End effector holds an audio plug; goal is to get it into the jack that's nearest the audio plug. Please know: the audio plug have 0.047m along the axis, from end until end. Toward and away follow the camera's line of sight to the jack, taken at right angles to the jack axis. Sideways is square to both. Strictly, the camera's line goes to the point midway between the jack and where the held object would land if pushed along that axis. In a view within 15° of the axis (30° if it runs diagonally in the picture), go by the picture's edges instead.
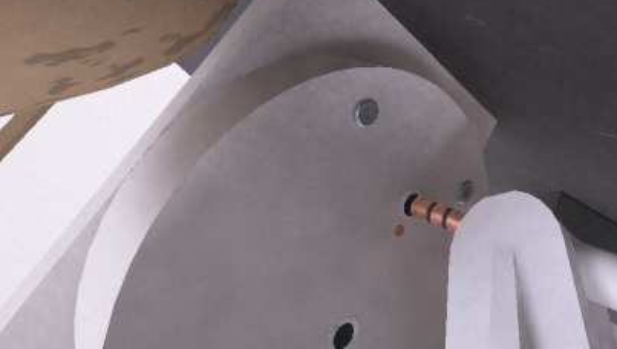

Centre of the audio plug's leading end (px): x=414, y=205
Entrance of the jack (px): x=412, y=204

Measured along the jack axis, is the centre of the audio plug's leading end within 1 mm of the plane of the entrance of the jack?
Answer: Yes
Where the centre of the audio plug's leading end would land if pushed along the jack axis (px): x=412, y=204
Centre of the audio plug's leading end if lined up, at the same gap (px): x=414, y=206

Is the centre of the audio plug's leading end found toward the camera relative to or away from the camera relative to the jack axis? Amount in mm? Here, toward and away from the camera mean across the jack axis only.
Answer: 0.0 mm

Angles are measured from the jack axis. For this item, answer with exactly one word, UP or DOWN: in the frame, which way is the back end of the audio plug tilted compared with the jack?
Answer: UP

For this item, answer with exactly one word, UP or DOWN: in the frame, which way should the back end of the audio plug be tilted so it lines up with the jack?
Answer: DOWN

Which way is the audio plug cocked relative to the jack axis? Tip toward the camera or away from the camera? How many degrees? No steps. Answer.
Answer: Toward, 7.0°

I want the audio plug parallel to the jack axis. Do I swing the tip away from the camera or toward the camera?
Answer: Away
